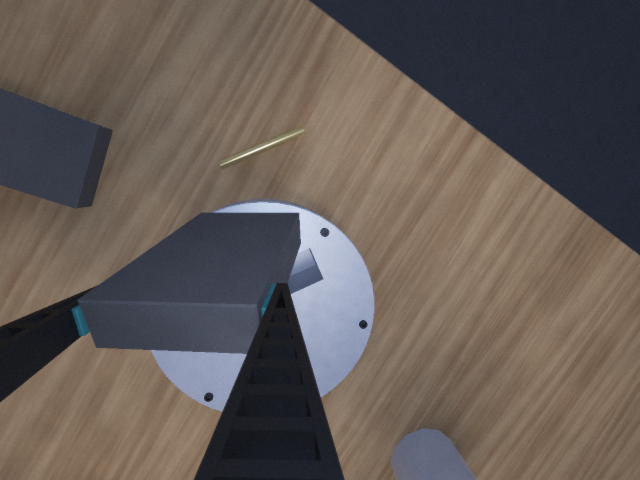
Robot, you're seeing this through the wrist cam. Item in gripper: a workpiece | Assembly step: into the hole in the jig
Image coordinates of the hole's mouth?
x=275, y=282

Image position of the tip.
x=252, y=227

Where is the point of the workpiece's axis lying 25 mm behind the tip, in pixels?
x=237, y=246

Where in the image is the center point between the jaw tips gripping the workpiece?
x=194, y=295

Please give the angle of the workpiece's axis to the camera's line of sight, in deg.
27

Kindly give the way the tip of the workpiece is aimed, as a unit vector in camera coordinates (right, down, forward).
[0.08, -0.39, 0.92]

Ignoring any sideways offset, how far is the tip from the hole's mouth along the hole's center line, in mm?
20.8 mm

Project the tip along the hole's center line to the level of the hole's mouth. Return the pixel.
x=254, y=223

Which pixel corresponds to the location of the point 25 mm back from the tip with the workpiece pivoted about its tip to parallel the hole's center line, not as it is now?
x=248, y=235

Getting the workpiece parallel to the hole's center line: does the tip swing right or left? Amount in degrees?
13° left

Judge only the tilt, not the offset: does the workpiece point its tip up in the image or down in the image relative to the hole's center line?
Up

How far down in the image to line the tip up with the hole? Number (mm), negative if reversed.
38.9

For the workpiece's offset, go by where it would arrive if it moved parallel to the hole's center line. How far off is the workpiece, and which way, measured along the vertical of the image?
38.9 mm toward the top

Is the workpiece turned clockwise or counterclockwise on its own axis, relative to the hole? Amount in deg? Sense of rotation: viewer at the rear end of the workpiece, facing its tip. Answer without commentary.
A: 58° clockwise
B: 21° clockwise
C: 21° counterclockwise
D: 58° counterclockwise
B

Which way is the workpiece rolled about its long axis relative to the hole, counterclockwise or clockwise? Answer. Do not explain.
Clockwise

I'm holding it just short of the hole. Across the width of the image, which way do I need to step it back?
To the right.

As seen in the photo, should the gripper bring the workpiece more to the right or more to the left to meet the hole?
It should bring it more to the right.
